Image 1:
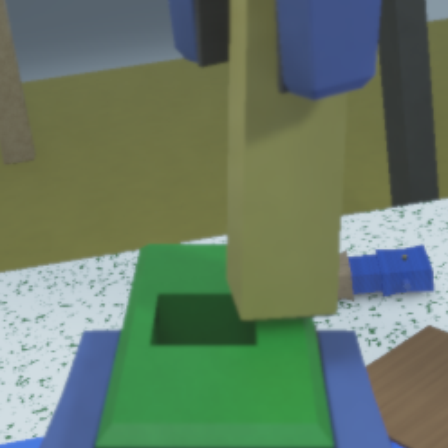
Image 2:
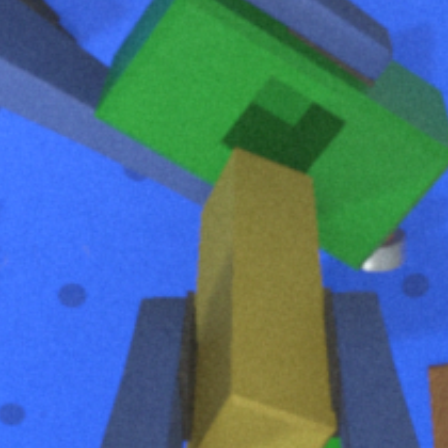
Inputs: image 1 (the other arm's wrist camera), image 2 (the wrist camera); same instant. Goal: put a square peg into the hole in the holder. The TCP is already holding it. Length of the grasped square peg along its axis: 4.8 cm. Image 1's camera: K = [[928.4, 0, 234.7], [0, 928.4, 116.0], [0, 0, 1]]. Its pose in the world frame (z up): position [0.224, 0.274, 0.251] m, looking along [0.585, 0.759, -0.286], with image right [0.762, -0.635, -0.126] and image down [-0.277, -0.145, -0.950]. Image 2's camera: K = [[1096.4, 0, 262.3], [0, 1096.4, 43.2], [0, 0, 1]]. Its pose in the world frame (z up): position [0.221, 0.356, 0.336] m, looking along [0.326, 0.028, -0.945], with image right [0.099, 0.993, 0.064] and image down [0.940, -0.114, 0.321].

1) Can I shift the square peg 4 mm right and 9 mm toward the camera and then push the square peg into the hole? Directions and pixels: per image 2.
Not yet. Swing the square peg's tail end 2° toward the camera, pivoting on its leading end. Turn it 9° clockwise, as seen from its tail end. Then make that move, and guide it straight in.
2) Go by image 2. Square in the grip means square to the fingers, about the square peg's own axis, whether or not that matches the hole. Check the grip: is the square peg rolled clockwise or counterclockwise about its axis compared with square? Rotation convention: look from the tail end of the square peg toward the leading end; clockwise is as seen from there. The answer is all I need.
Clockwise
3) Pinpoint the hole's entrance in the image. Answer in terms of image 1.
(205,318)
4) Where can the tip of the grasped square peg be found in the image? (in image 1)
(279,299)
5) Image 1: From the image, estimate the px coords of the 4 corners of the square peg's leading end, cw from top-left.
(231,284), (310,279), (330,316), (245,321)
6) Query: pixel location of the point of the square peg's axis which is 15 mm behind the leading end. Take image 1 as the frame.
(282,190)
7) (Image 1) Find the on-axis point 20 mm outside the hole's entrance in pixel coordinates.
(203,172)
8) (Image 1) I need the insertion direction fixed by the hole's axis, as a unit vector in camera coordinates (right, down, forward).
[0.00, 0.95, 0.30]
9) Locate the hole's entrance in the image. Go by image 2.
(283,132)
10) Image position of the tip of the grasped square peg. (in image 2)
(256,192)
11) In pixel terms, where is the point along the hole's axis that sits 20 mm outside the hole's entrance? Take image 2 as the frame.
(283,209)
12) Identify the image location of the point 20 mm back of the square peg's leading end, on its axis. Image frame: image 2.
(257,281)
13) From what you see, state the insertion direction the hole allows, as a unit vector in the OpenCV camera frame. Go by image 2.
[0.02, -0.41, 0.91]
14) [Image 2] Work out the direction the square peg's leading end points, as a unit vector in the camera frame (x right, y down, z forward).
[-0.01, -0.45, 0.89]
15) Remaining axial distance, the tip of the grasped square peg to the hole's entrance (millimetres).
2 mm
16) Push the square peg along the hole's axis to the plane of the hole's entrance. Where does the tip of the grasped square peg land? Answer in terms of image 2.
(256,186)
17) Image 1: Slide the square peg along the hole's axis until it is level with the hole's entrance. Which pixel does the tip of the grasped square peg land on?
(279,311)
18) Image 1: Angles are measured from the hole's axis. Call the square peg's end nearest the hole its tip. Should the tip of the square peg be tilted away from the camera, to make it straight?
Yes
